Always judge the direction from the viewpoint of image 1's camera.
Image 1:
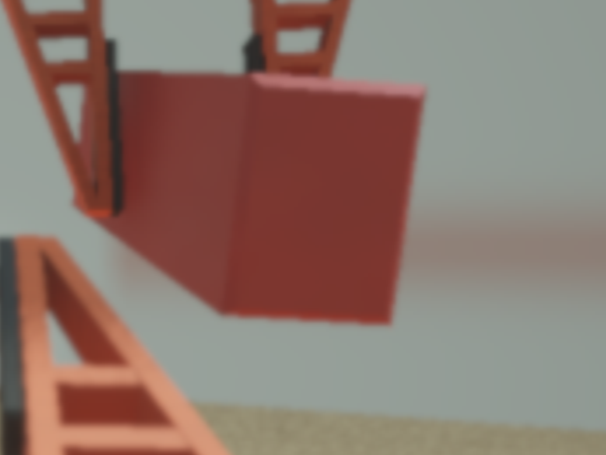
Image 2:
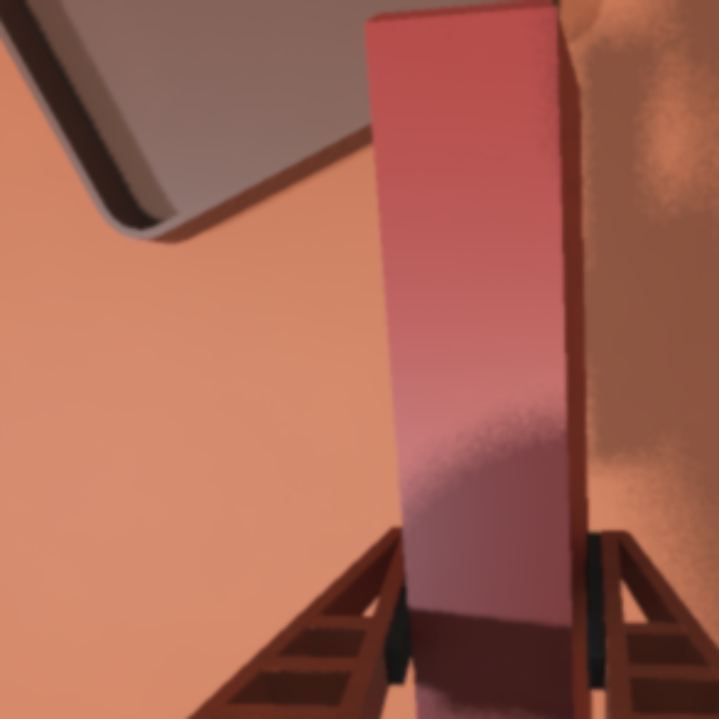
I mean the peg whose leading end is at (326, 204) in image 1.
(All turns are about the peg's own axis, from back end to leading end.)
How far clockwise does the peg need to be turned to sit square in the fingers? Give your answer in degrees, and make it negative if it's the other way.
-6
